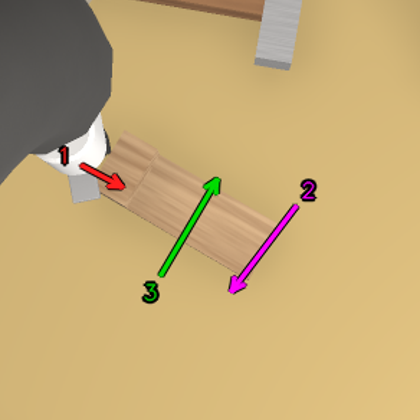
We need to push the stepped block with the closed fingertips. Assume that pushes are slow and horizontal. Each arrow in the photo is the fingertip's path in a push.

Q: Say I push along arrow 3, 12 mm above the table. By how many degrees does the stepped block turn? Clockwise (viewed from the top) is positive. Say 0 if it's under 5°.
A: -52
